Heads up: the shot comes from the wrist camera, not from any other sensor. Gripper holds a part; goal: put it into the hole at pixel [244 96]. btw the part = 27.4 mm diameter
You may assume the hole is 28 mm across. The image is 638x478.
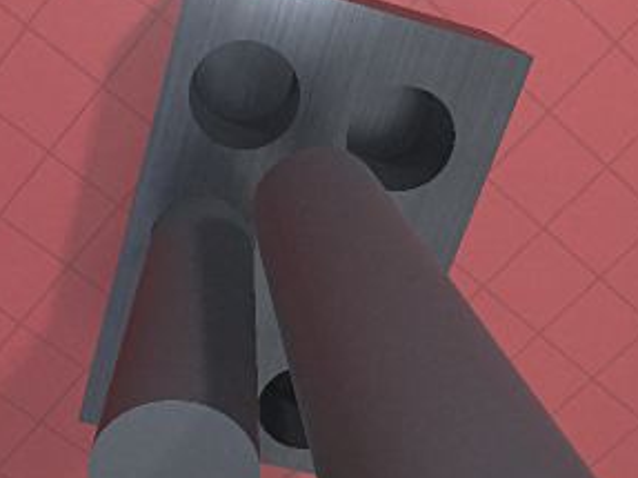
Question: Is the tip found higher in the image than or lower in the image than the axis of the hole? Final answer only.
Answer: Lower

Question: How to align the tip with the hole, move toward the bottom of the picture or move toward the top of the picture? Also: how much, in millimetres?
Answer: 14.0 mm up

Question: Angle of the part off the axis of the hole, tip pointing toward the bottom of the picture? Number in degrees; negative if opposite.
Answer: -1

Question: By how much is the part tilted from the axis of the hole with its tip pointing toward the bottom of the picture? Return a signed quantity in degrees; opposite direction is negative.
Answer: -1

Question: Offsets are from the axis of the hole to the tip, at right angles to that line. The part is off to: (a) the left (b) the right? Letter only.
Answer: b
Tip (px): (317, 210)
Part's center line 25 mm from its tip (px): (341, 260)
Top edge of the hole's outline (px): (244, 40)
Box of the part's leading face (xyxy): [251, 147, 382, 270]
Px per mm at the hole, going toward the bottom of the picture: 3.9
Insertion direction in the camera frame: [-0.02, -0.34, 0.94]

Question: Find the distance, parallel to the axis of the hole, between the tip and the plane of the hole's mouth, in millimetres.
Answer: Hard to tell from nearly end-on: probably 37 to 59 mm. A side view would help.
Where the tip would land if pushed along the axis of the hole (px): (302, 149)
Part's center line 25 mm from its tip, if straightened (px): (329, 259)
